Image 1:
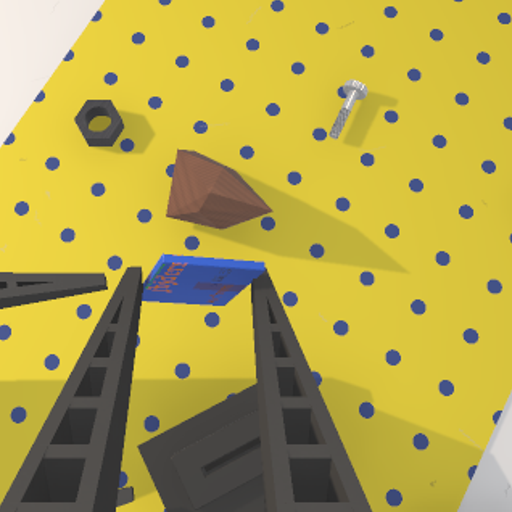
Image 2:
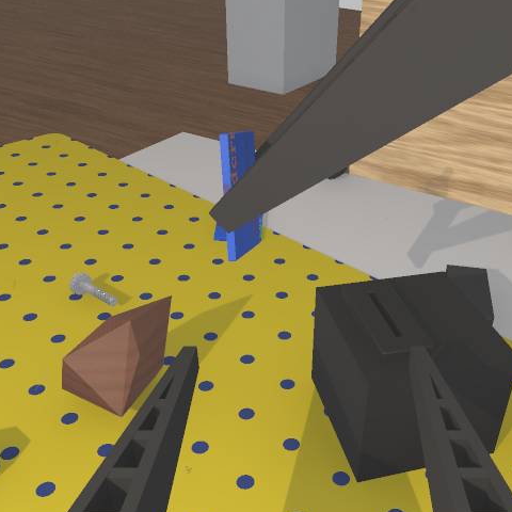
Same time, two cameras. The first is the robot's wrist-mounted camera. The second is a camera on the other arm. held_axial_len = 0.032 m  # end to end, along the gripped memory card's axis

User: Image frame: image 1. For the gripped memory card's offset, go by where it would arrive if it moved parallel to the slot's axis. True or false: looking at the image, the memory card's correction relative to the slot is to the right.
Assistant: True
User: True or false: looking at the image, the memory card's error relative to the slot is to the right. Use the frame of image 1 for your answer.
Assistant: False
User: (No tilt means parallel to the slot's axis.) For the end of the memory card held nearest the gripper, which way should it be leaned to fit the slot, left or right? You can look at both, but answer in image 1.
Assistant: left
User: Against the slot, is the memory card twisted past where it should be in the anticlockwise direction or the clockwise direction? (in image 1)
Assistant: clockwise
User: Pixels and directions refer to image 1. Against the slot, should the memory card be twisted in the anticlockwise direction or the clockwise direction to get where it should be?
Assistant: anticlockwise
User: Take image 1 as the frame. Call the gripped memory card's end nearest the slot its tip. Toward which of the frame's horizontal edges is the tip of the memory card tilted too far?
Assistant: Toward the bottom edge
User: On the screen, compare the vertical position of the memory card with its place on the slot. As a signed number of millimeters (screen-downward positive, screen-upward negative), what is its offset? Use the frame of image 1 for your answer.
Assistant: -40 mm
